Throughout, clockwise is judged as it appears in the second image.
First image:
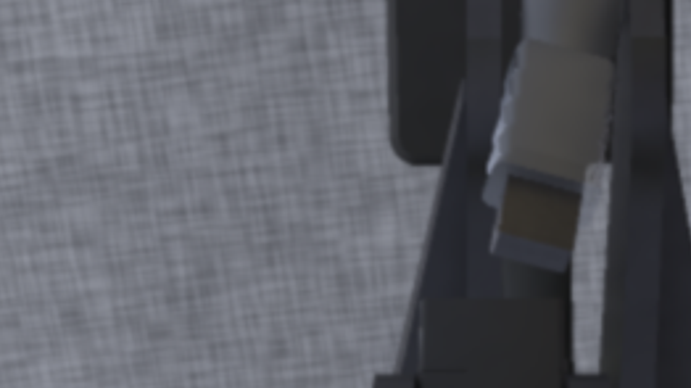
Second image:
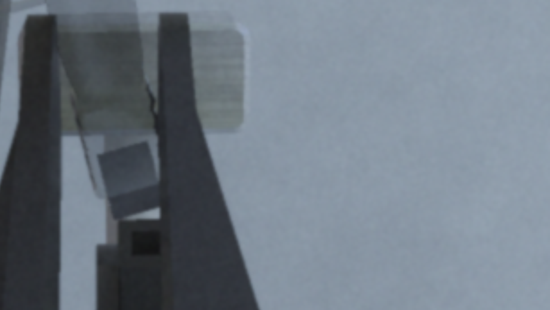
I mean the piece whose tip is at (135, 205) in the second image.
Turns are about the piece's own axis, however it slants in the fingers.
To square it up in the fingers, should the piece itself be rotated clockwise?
Yes
